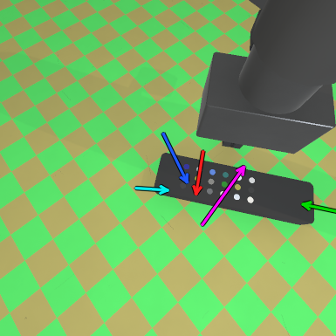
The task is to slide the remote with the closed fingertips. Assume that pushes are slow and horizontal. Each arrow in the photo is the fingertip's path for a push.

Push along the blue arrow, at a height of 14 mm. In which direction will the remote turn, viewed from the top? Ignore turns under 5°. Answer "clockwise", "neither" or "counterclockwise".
counterclockwise
